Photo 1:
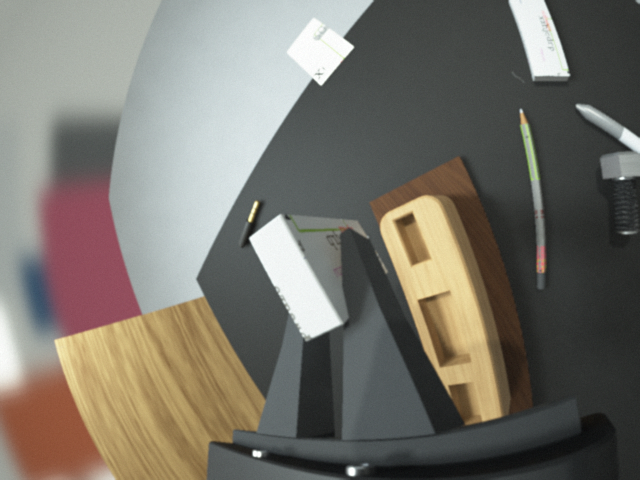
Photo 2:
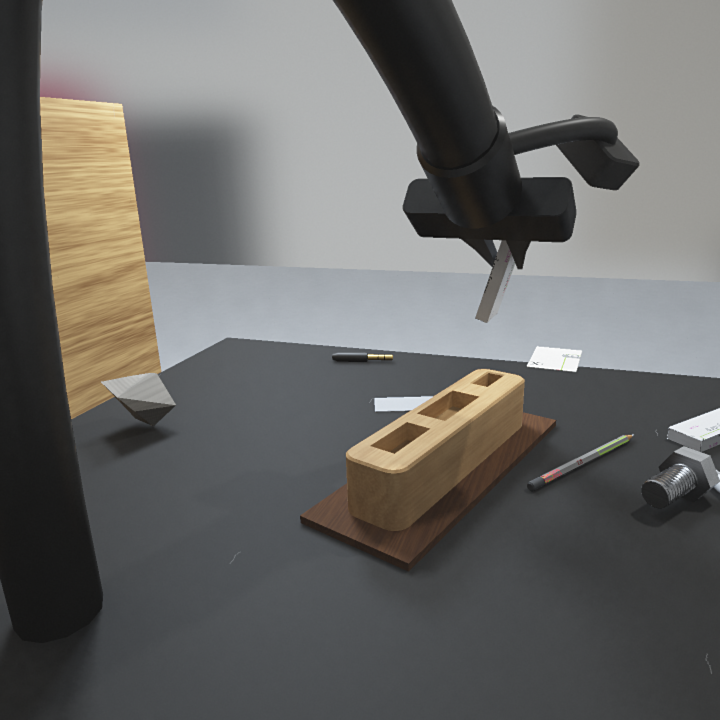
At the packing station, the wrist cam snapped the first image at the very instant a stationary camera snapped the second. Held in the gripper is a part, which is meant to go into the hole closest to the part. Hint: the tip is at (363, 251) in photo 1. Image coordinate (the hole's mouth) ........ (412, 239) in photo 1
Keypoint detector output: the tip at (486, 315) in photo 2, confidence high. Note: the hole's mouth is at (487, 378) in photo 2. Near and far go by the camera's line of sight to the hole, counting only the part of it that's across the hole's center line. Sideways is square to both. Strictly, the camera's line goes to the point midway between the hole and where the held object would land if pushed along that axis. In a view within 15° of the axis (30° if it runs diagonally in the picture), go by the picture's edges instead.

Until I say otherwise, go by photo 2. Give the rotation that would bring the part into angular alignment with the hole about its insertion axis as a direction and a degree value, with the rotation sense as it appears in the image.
clockwise 8.9 deg
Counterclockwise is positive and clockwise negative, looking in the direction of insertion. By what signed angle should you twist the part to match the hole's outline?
-8.9°
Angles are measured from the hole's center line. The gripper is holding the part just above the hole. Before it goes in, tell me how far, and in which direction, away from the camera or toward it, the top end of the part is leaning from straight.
8.2 degrees, toward the camera
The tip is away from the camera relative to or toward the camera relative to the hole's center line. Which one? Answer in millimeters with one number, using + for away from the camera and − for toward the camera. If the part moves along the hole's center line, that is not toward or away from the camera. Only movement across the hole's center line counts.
6.7
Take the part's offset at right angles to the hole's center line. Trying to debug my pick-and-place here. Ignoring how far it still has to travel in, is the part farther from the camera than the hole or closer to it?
Farther
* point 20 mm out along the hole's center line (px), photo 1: (401, 244)
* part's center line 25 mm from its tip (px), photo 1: (350, 256)
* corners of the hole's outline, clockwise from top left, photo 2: (471, 382), (488, 371), (503, 374), (487, 386)
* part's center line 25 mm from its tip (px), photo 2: (495, 288)
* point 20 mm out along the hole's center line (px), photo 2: (488, 356)
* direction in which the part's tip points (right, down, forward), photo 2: [-0.21, 0.85, 0.49]
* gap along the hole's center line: 53.1 mm
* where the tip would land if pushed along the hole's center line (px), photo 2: (484, 375)
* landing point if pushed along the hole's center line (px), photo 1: (402, 236)
